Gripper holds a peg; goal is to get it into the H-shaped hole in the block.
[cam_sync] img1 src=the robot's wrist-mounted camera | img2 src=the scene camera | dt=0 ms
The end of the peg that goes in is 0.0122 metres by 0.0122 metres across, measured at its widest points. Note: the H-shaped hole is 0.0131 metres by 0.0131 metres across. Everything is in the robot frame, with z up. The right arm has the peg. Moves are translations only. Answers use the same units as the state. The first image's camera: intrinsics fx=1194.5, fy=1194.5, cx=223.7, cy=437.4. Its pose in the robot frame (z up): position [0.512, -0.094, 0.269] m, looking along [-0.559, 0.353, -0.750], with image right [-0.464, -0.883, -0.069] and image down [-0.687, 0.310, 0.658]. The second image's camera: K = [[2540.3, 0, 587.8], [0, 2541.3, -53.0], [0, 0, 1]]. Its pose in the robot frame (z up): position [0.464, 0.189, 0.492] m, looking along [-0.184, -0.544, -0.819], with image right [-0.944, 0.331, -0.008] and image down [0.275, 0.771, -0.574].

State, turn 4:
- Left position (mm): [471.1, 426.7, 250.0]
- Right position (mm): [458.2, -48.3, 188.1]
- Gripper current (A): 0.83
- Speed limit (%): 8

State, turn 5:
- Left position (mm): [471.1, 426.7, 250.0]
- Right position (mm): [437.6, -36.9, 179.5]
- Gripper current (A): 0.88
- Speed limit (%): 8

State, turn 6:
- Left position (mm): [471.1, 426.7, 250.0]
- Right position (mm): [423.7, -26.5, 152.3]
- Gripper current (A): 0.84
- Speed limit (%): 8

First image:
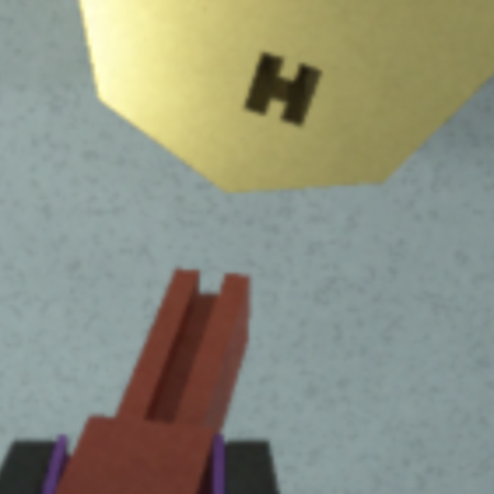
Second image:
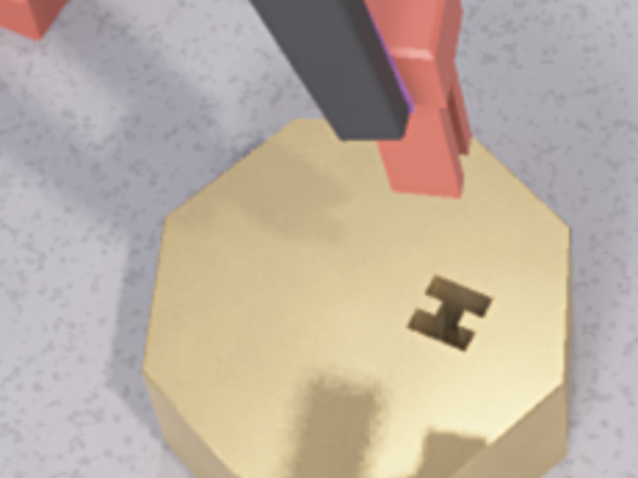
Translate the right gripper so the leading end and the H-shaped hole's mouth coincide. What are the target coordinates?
[421.8, -35.4, 78.4]

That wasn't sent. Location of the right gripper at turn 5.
[437.6, -36.9, 179.5]

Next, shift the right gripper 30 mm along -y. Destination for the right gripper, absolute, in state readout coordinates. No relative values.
[423.7, -56.5, 152.3]
